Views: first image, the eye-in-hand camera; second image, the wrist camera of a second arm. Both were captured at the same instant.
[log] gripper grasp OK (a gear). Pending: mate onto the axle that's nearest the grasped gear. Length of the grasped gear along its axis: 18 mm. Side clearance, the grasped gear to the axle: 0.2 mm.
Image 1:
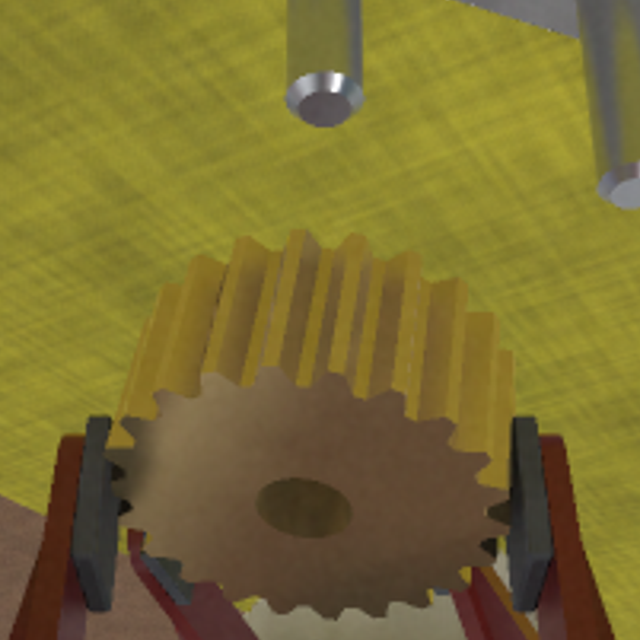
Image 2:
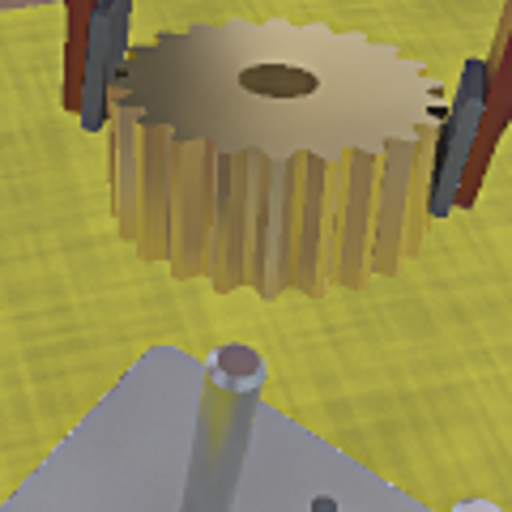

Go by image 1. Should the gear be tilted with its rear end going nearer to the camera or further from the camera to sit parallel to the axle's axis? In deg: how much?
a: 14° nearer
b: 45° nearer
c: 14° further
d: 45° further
c
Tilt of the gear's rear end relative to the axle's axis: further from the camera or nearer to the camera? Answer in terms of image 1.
Nearer
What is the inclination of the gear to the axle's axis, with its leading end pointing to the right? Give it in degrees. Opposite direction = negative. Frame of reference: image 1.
7
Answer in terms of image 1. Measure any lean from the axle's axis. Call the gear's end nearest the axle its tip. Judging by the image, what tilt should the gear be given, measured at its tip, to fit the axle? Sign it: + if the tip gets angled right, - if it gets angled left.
-7°
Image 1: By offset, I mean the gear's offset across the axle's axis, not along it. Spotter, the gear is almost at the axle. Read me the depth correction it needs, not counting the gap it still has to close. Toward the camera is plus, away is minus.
+1.6 mm
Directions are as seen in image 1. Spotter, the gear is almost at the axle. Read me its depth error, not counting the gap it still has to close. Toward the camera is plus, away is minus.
-1.6 mm
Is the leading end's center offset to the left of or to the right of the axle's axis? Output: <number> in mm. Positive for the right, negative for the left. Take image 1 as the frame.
0.1
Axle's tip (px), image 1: [324, 109]
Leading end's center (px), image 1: [326, 375]
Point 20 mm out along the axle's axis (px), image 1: [325, 253]
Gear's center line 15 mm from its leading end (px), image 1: [307, 486]
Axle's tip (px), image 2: [238, 360]
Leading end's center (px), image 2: [270, 209]
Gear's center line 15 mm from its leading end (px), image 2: [277, 101]
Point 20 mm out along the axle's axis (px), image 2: [256, 273]
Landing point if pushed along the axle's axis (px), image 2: [236, 369]
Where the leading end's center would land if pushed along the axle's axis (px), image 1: [325, 118]
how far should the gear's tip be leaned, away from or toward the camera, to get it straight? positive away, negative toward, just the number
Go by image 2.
+14°
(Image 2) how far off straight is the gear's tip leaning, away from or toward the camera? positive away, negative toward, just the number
-14°
